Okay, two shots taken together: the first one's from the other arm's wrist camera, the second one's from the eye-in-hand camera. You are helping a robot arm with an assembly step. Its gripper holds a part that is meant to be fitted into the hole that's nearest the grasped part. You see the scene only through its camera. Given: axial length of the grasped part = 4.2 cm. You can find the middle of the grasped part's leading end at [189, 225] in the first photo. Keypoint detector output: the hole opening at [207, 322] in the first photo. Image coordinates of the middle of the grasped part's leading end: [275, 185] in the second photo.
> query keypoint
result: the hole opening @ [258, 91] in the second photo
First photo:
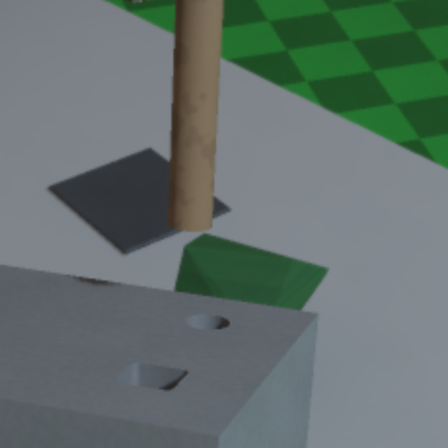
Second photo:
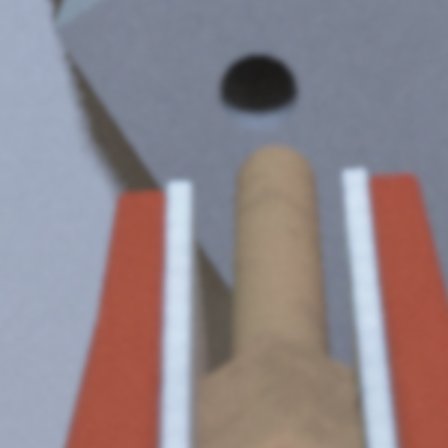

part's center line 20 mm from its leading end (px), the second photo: [279, 318]
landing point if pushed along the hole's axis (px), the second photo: [274, 131]
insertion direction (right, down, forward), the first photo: [-0.07, 0.88, 0.47]
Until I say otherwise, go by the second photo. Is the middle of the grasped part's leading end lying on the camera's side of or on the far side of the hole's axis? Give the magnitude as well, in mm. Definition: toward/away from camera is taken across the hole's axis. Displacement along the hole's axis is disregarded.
far side, 3 mm
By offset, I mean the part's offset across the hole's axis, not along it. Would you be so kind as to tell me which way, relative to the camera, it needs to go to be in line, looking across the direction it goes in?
Toward the camera
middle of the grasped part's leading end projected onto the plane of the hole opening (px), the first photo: [185, 316]
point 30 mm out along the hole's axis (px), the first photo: [221, 37]
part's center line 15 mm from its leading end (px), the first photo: [196, 81]
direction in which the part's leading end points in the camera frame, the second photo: [-0.01, -0.09, 1.00]
